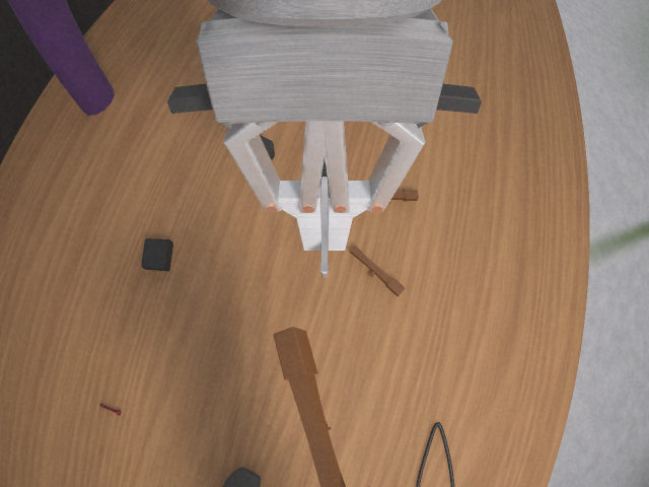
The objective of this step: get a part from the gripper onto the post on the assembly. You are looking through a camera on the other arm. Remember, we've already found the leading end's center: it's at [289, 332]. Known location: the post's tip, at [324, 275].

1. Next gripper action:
Tilt the part's back end 16° left and 3° towards the camera, pivoting on its leading end. Roll it 23° clockwise, as seen from its back end. Move the part 14 mm right and 6 mm away from the camera. Then slide it straight on.

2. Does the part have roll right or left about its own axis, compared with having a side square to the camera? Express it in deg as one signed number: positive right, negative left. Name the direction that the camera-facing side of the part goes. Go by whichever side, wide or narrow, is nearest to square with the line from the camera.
-24

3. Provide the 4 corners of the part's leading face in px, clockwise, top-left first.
[272, 334], [293, 326], [306, 330], [286, 337]

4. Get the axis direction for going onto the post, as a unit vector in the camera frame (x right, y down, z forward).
[0.00, -0.84, 0.54]

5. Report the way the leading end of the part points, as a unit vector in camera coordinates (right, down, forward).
[-0.27, -0.85, 0.45]

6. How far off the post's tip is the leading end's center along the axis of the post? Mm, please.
30 mm

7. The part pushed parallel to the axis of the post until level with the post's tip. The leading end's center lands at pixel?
[292, 268]

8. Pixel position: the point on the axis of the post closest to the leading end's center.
[324, 337]

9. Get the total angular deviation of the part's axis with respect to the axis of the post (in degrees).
16
